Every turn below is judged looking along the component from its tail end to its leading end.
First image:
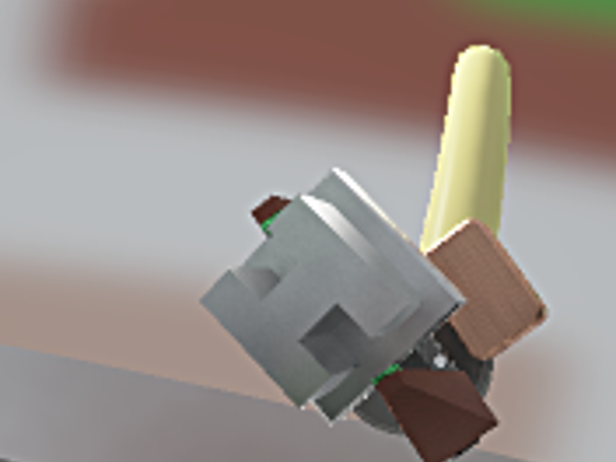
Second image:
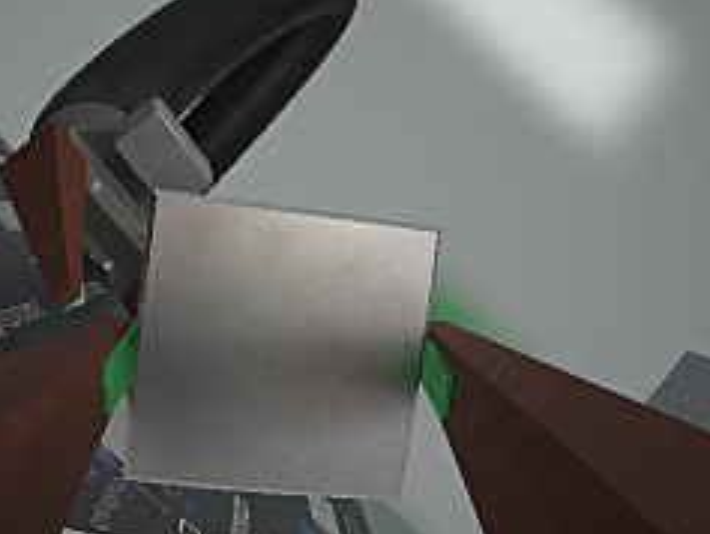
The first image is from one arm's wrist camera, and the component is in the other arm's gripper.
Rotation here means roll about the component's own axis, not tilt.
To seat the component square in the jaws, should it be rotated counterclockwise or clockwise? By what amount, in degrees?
Counterclockwise, 6 degrees
